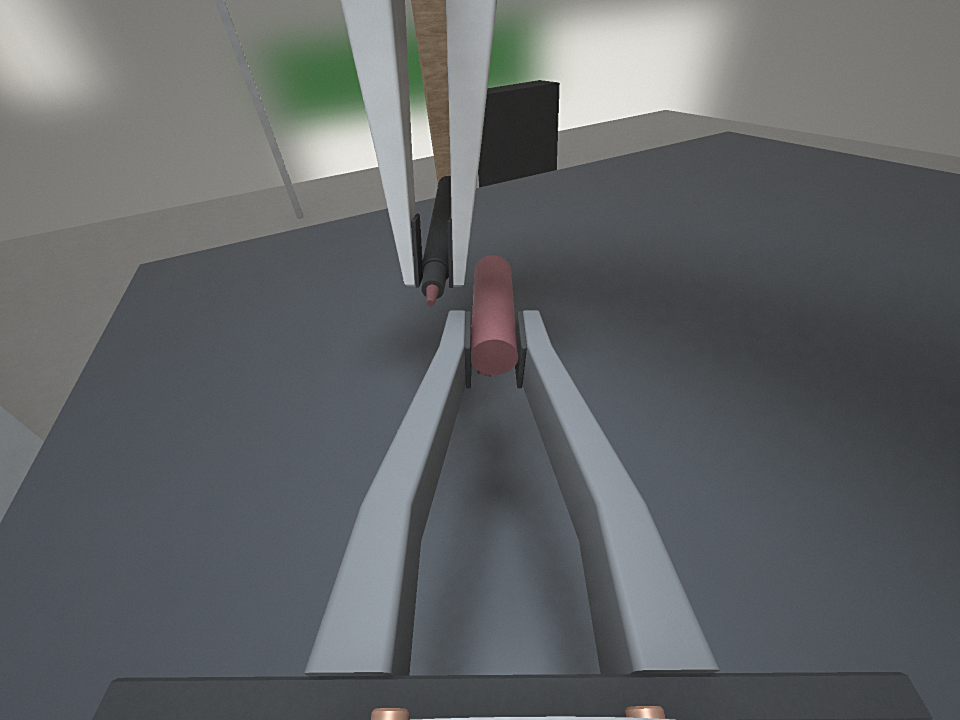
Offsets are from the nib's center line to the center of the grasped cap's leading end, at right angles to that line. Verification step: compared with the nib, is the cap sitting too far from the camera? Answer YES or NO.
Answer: NO
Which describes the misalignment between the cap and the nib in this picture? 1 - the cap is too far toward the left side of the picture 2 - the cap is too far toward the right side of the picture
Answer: 2
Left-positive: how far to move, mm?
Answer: 24.4 mm
